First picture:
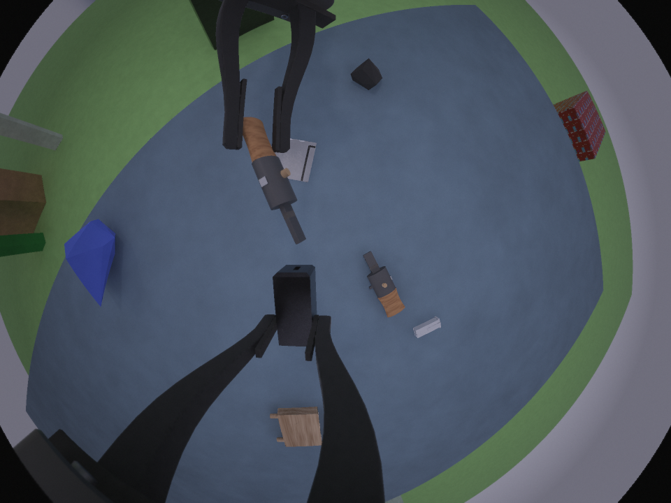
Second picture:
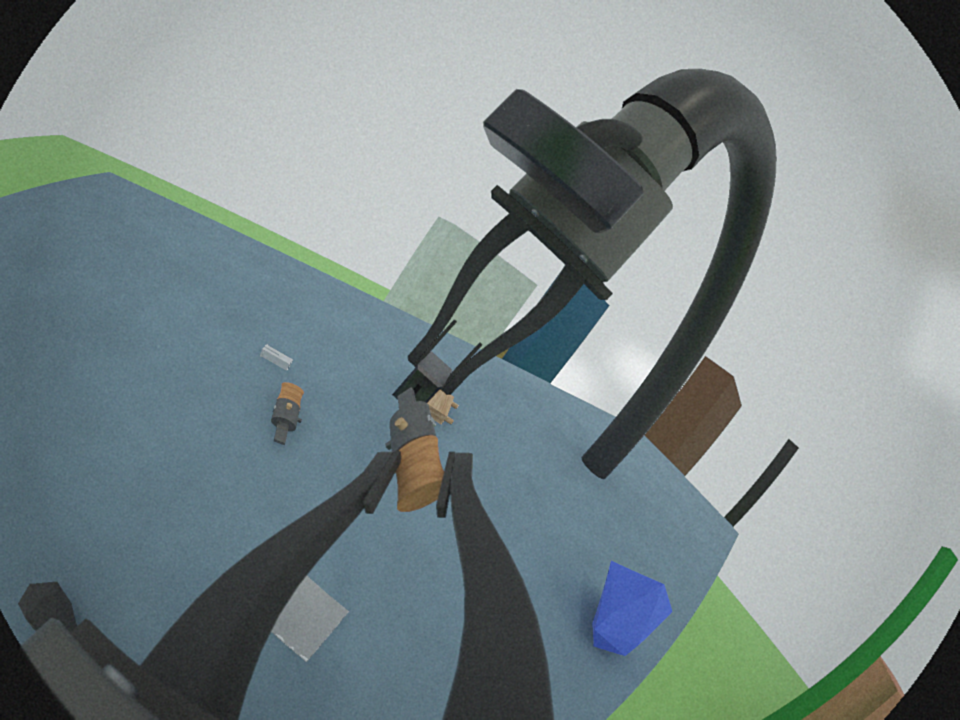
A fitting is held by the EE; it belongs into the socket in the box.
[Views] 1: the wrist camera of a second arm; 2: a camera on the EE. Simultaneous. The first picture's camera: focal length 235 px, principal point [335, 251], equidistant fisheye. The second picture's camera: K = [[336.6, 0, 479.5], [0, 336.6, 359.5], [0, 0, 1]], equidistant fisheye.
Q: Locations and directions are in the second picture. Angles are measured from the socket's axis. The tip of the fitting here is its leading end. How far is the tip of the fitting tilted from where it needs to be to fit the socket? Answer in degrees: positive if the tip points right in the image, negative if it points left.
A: -18.5°
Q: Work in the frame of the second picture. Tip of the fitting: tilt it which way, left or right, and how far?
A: 18.5° to the right
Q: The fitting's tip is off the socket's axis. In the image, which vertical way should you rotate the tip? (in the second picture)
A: Down
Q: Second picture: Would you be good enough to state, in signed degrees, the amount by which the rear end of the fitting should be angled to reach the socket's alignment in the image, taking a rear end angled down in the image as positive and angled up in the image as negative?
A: -13.0°
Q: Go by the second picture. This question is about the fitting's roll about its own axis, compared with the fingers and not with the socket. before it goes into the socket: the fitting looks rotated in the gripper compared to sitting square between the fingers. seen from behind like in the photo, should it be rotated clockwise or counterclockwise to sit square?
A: clockwise
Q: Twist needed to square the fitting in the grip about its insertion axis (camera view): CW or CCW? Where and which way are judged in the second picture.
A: CW
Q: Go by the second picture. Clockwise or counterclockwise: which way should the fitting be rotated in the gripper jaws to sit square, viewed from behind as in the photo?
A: Clockwise
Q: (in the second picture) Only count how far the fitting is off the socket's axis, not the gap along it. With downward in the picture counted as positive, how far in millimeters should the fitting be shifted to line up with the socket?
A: +2.8 mm
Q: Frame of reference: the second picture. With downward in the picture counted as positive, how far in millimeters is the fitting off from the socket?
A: -2.8 mm
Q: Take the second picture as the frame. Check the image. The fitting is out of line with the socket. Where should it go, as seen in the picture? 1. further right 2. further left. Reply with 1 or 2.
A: 1
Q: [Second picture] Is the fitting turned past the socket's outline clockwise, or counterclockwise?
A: clockwise
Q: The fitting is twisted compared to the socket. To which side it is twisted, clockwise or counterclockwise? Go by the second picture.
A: Clockwise
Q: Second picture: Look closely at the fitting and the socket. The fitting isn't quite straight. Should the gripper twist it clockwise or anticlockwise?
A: anticlockwise
